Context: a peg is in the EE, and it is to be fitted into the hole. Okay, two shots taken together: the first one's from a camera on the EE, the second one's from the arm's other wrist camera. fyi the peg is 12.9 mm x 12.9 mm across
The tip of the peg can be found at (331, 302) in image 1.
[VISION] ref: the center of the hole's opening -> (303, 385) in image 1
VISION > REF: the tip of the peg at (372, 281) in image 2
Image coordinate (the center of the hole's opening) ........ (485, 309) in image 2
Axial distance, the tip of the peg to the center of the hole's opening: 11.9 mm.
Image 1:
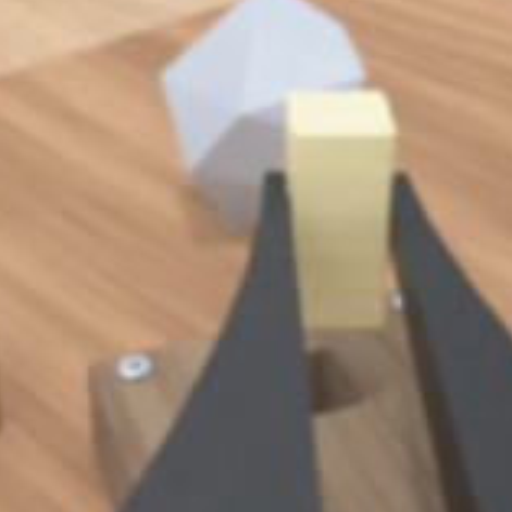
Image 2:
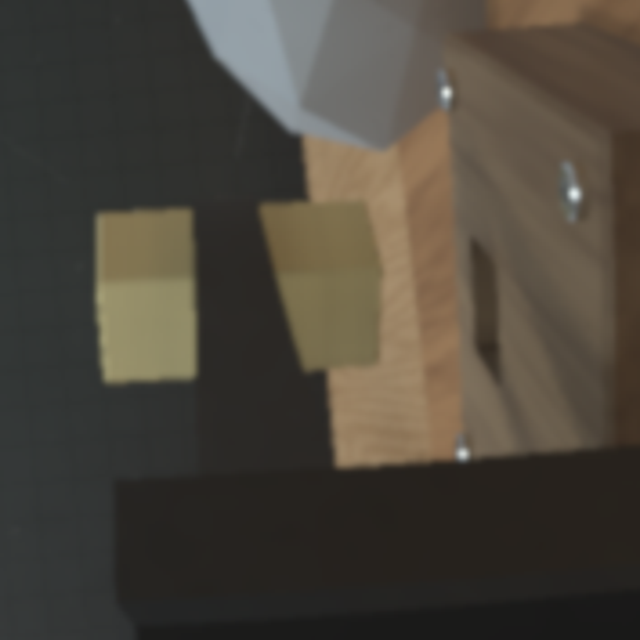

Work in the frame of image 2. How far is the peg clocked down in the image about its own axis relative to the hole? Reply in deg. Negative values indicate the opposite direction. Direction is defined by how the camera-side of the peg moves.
19

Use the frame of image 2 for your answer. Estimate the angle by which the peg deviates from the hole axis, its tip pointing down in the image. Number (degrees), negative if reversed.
2

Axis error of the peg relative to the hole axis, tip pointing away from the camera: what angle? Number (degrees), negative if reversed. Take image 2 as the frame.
1

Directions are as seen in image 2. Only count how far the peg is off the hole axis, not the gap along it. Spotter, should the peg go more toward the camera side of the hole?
No

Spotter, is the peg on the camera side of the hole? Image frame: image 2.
Yes
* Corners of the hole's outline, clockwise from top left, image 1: (240, 368), (328, 346), (369, 402), (275, 427)
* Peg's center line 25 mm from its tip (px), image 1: (338, 132)
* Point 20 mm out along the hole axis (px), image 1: (302, 255)
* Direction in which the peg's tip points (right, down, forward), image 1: [-0.02, 0.96, 0.27]
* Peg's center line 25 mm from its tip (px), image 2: (130, 295)
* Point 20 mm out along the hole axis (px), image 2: (296, 328)
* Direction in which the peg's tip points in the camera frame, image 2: [1.00, -0.06, -0.04]
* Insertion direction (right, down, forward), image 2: [0.99, -0.10, -0.05]
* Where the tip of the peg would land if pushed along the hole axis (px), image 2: (483, 270)
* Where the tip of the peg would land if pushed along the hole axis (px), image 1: (331, 377)

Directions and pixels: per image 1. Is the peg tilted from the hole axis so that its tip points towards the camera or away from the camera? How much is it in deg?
Towards, 1°
